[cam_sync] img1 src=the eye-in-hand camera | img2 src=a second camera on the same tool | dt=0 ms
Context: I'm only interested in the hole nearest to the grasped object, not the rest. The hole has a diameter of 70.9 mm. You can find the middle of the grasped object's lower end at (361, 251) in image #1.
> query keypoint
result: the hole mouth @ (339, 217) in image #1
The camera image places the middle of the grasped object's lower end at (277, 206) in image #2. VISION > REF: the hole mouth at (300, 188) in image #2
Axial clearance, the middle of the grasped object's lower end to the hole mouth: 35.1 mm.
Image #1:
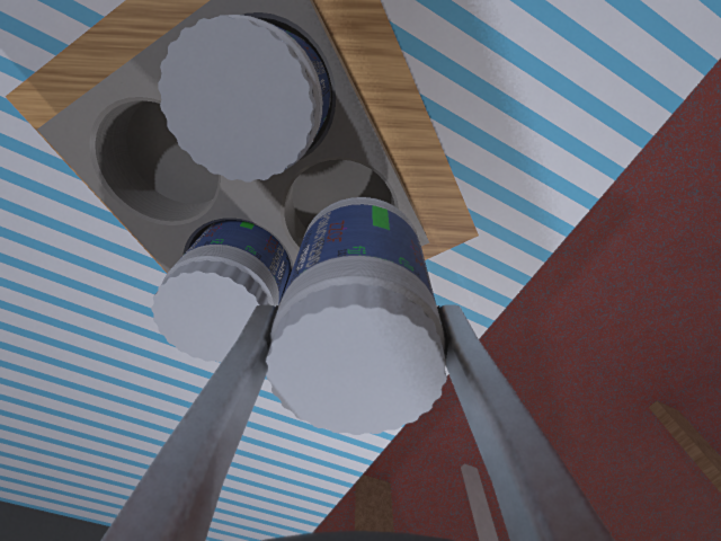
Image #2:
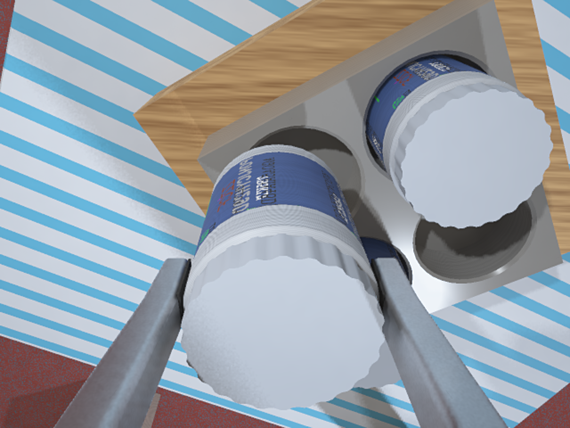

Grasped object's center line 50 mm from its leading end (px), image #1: (359, 305)
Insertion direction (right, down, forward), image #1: [0.00, -0.49, 0.87]
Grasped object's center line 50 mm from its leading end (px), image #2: (279, 263)
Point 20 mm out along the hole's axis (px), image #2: (302, 204)
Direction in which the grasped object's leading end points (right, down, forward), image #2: [-0.03, -0.46, 0.89]
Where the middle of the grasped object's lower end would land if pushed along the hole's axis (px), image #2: (277, 177)
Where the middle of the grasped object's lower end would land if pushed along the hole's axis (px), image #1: (360, 227)

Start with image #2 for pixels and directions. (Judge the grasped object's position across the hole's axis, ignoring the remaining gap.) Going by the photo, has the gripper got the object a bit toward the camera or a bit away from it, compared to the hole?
A bit toward the camera, 7.5 mm.

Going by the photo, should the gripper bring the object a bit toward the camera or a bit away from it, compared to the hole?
A bit away from the camera, 7.5 mm.

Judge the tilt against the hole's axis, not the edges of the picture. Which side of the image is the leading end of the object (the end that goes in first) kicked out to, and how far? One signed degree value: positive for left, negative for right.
2°

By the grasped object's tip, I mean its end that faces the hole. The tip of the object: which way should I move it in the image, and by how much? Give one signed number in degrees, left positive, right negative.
-2°

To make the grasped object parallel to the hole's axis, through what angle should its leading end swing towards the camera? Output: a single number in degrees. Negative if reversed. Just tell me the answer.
1

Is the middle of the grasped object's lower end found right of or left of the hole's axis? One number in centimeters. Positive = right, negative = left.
-1.30

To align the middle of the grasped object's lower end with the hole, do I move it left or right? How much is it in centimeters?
Right, 1.30 cm
